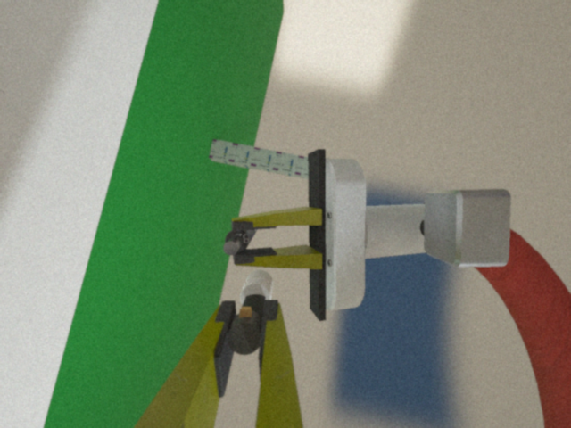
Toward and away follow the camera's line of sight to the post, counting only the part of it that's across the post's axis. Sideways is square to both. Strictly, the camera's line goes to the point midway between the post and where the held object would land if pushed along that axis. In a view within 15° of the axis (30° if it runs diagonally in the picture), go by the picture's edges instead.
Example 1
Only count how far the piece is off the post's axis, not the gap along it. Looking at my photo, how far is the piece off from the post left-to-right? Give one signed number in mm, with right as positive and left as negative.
+25.1 mm

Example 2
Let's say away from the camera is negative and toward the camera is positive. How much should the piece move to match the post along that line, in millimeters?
+12.1 mm

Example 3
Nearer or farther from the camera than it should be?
farther

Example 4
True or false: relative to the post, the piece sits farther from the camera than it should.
True
